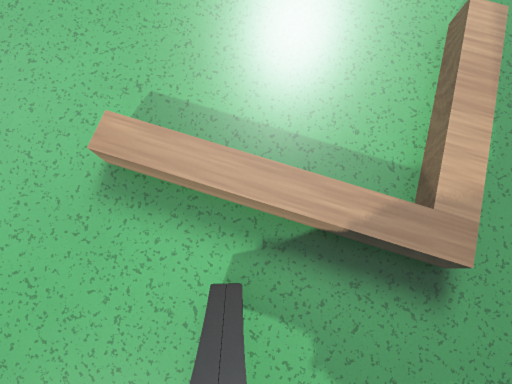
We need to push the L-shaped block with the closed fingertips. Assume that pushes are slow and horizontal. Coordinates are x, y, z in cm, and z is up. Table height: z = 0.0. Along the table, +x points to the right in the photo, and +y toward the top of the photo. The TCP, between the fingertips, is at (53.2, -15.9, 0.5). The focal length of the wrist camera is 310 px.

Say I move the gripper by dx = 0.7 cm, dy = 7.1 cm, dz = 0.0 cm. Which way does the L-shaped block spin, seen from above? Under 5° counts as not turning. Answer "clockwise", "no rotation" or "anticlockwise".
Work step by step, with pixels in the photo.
The push goes from (227, 292) to (245, 135).
In the photo, it goes mostly up.
The center of mass is at (356, 155). Projected to the push's height, it's at (353, 158).
The push's line passes left of the center of mass.
Pushing up, left of the center of mass, turns it clockwise.
Answer: clockwise
